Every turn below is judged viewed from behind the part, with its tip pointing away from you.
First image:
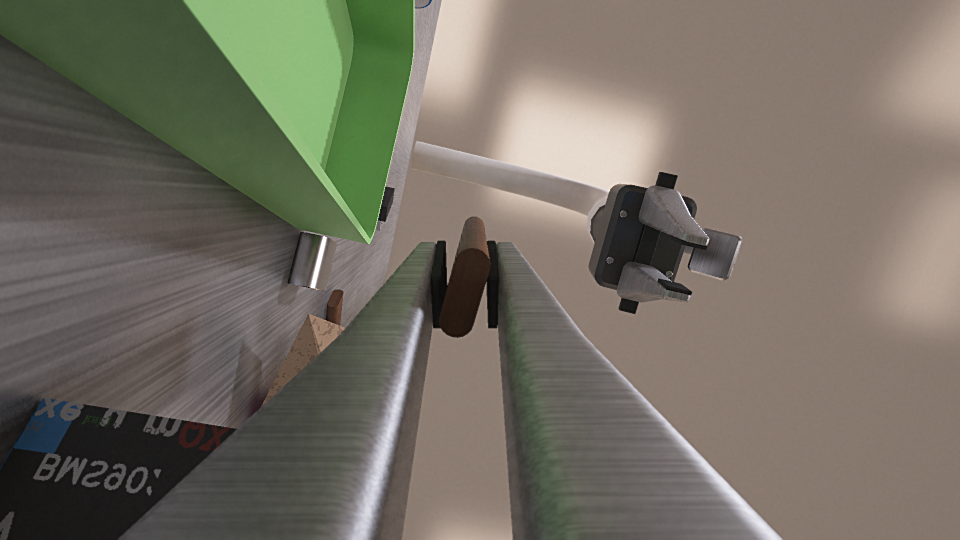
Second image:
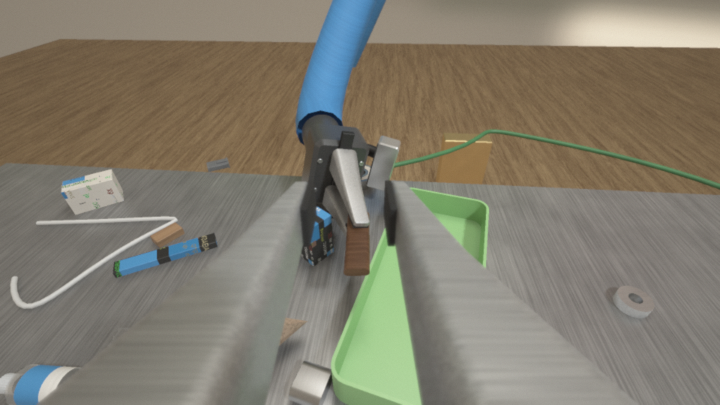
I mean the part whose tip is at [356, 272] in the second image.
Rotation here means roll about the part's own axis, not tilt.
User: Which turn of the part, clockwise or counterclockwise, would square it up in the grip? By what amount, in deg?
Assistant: Counterclockwise, 16°
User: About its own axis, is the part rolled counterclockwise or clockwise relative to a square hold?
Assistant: Clockwise
